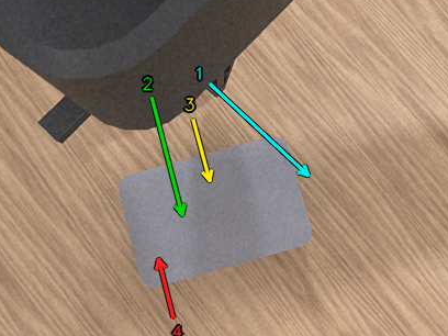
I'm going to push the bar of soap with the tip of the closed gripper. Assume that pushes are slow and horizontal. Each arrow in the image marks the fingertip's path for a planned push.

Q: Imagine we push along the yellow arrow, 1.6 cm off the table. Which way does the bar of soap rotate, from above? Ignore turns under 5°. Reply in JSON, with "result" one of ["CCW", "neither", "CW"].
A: {"result": "neither"}
